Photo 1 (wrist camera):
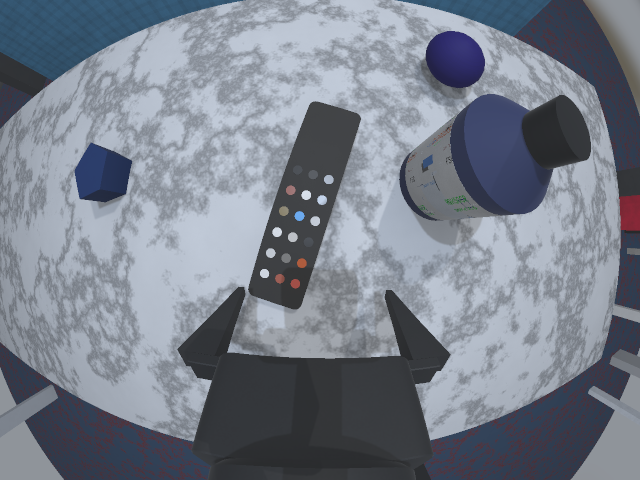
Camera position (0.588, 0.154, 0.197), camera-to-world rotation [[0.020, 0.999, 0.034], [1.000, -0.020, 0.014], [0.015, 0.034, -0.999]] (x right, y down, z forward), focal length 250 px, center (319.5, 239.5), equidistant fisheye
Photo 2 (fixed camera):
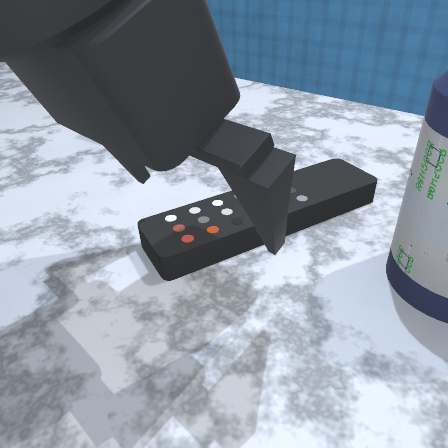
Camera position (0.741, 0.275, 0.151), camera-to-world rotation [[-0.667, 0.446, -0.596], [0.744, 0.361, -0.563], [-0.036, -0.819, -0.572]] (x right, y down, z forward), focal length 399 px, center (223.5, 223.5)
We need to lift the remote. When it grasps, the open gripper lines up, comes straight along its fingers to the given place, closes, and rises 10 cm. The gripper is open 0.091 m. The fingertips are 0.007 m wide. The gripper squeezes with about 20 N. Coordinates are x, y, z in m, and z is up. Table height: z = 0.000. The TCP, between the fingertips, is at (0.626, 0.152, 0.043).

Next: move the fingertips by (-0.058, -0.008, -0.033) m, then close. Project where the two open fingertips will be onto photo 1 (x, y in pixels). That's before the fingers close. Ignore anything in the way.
(244, 205) and (363, 207)

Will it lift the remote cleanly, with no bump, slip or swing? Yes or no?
Yes

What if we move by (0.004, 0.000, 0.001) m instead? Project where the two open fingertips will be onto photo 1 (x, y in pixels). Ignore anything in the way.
(244, 297) and (385, 300)

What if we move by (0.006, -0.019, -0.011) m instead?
(224, 294) and (354, 299)
